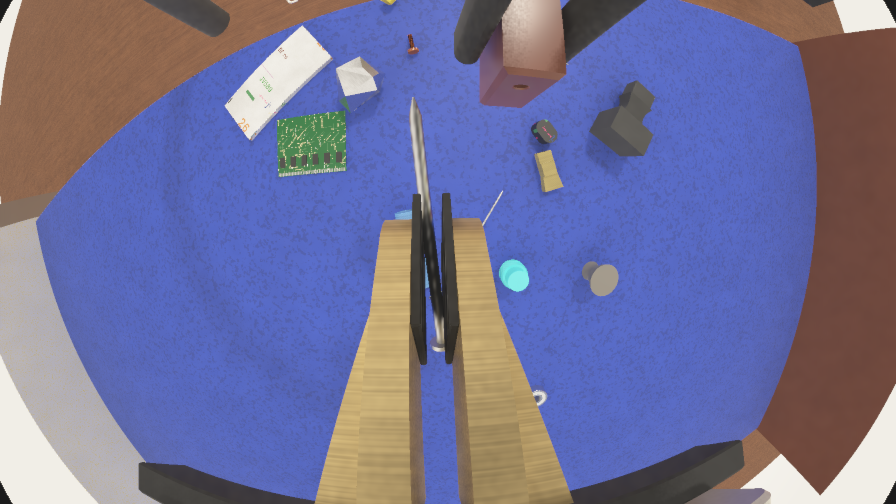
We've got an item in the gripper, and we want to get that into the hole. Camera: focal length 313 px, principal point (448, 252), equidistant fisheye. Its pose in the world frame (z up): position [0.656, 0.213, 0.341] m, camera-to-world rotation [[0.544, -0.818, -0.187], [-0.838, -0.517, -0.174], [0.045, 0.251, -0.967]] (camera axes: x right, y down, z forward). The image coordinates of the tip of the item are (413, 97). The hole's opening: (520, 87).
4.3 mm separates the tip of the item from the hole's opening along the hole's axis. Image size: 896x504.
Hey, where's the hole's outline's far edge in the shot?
(519, 89)
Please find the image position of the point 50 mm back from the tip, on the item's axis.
(442, 344)
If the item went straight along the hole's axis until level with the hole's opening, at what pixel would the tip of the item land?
(413, 75)
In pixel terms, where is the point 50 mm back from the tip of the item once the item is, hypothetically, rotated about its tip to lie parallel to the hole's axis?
(416, 354)
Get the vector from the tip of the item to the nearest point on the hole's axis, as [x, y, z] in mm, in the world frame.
[11.2, -17.7, -4.9]
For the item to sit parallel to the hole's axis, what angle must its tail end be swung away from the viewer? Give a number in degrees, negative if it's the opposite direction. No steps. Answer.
-5
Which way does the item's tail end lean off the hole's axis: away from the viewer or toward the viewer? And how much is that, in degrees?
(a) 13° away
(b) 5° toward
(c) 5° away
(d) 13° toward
c
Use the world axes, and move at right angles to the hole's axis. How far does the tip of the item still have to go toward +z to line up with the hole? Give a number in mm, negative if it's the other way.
-5
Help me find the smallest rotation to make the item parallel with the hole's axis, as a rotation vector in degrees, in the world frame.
[-2, 3, -6]
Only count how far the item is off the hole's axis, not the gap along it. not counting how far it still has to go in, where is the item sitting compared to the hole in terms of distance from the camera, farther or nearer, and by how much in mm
nearer, 7 mm
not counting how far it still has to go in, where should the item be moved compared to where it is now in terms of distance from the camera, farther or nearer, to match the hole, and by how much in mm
farther, 7 mm
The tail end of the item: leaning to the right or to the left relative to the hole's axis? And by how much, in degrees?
Right, 6°
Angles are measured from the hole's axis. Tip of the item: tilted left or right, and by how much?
Left by 6°
